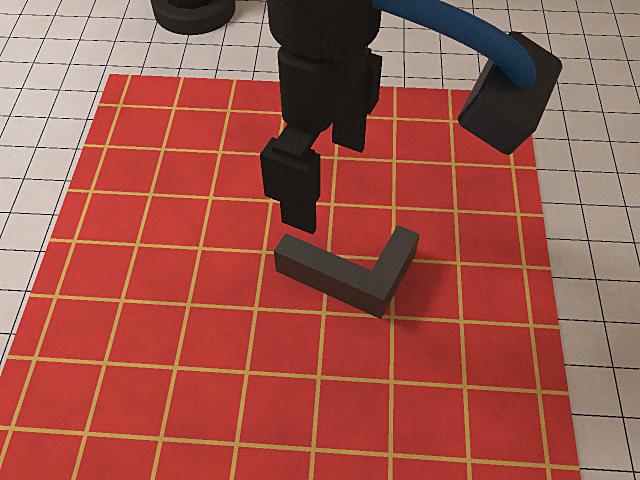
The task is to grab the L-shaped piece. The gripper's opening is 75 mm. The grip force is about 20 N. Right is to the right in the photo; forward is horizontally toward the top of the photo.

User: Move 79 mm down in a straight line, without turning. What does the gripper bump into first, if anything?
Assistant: Nothing
